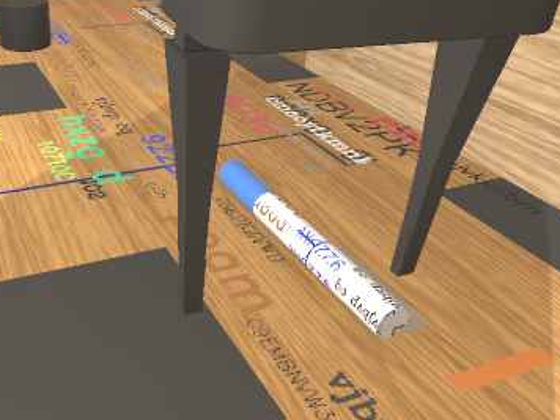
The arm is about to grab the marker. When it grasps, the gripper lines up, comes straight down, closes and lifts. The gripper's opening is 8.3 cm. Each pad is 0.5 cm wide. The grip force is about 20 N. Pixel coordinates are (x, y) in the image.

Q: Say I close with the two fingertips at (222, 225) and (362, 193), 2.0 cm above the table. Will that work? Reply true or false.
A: false
